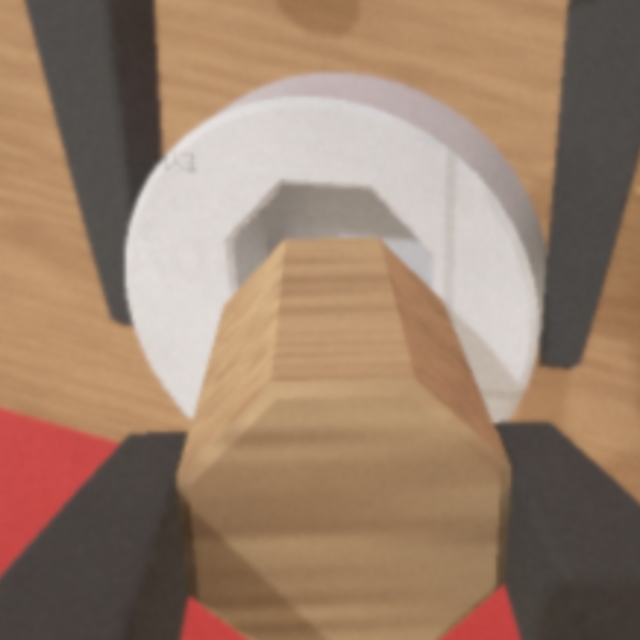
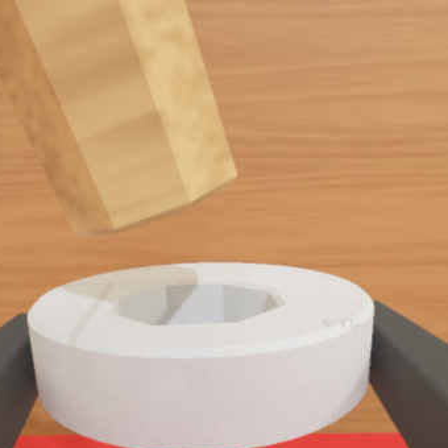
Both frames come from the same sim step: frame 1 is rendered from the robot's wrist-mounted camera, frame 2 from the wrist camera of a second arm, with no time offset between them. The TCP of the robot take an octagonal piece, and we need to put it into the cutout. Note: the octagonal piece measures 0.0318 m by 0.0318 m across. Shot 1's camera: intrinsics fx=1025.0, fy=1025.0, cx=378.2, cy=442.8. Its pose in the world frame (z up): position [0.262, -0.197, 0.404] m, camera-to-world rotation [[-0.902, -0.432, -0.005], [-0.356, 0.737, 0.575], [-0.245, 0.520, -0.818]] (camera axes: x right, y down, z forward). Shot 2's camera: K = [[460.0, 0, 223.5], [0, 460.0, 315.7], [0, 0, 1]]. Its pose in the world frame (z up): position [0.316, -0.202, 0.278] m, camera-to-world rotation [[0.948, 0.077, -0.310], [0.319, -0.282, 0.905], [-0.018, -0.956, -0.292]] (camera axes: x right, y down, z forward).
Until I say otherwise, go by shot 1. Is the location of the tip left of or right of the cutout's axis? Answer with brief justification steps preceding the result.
Tip at [334, 342], cutout at [330, 288]
Gap along the axis ≈ 19.4 mm
Pushed straight in, it lands at [367, 290]
Its miss has a component of 37.4 px right
Scale that way ≈ 5.88 px/mm
Offset = 37.4 / 5.88 = 6.4 mm
=> right

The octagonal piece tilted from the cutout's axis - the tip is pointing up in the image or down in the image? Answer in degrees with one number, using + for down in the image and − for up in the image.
8

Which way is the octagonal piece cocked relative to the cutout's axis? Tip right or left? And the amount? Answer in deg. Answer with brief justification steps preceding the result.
Tip at [334, 342]
50 mm back along its center line: [344, 497]
If it were straight, that would be at [206, 545]
The difference has a component of 135.0 px right
At about 9.02 px/mm, that's 135.0 / 9.02 = 15.0 mm
Its rear end leans asin(15.0 / 50) = 17° that way, so its tip points left
=> left, 17 degrees

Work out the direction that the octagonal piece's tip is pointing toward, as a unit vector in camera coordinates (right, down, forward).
[-0.06, -0.41, 0.91]

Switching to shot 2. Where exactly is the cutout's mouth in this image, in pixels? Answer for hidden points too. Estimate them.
[194, 297]

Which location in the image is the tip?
[158, 203]

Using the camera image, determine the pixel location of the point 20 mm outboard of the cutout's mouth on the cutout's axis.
[191, 199]

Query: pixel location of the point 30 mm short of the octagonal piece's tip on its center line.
[92, 33]

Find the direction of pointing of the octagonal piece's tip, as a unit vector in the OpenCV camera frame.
[0.31, 0.85, 0.42]

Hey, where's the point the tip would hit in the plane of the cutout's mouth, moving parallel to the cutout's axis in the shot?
[164, 299]
